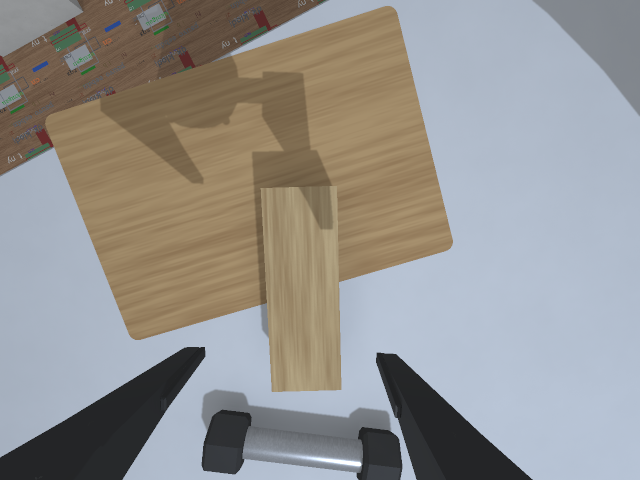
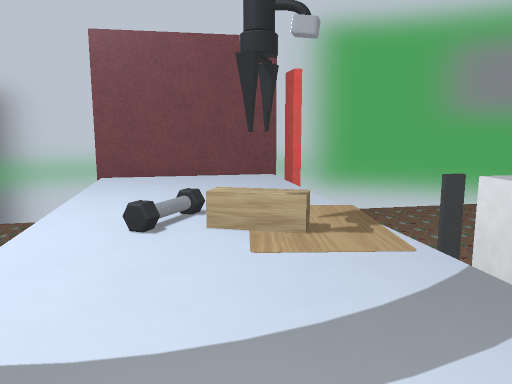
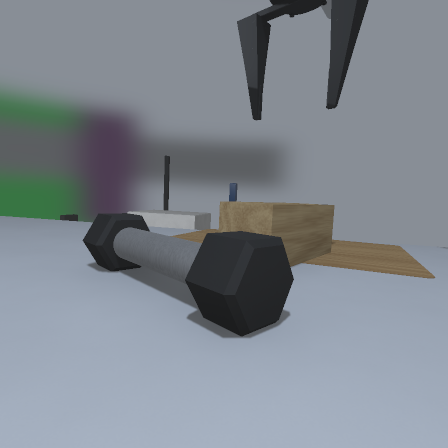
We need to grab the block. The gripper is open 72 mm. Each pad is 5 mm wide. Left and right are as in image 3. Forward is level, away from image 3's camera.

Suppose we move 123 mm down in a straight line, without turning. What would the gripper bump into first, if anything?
Nothing
